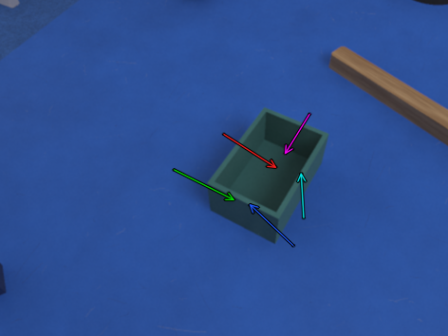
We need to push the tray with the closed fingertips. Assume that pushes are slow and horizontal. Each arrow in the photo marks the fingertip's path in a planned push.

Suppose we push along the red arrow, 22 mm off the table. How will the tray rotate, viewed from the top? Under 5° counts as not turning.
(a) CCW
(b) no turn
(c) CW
c
